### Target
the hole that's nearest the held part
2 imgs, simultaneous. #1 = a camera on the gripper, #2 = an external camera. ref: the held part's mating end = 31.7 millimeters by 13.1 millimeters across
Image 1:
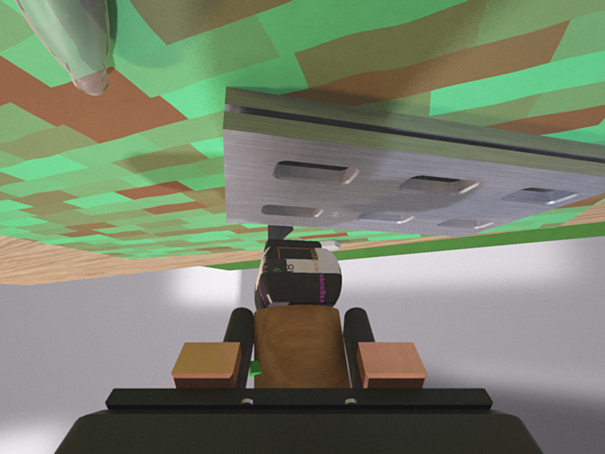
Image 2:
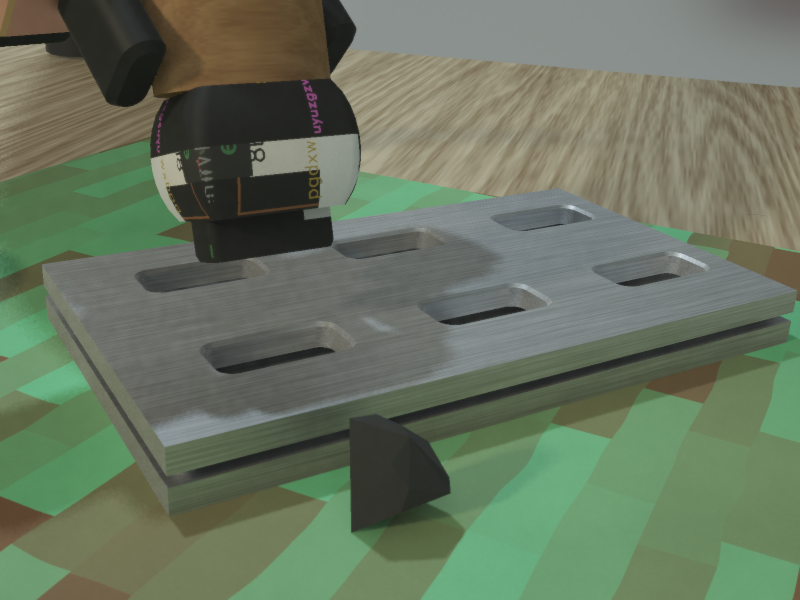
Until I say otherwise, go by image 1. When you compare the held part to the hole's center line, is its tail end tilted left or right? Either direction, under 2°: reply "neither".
Right

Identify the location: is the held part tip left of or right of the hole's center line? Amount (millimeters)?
0.4 mm right

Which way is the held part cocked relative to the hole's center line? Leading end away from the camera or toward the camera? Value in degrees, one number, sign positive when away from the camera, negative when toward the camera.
17

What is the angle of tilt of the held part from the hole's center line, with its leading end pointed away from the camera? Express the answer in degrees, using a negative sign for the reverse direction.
17

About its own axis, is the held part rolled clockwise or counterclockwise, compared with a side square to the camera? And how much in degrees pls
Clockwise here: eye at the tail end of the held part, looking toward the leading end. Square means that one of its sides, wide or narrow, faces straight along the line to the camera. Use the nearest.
14° clockwise

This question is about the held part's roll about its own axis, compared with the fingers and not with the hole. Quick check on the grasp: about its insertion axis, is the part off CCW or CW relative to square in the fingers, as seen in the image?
CW

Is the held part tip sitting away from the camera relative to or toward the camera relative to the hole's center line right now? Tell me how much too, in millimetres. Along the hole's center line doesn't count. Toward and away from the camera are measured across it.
5.3 mm toward

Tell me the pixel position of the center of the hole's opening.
(291, 211)

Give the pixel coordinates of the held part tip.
(292, 245)

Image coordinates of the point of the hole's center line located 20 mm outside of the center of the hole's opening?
(291, 243)

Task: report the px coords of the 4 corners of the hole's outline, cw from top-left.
(264, 204), (323, 209), (315, 217), (261, 213)

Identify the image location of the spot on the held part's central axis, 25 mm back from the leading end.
(295, 287)

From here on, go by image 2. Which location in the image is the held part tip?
(266, 253)

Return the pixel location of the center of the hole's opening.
(278, 345)

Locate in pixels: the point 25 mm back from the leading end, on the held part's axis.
(253, 148)

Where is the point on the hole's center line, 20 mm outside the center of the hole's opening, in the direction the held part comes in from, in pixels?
(278, 269)

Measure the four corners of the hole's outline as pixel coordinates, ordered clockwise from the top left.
(198, 346), (328, 320), (357, 345), (223, 374)

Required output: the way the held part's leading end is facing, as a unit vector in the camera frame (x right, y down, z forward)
[0.11, 0.99, 0.13]

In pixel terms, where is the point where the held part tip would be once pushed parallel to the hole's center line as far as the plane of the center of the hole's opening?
(267, 337)

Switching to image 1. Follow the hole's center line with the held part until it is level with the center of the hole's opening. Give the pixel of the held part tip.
(292, 208)
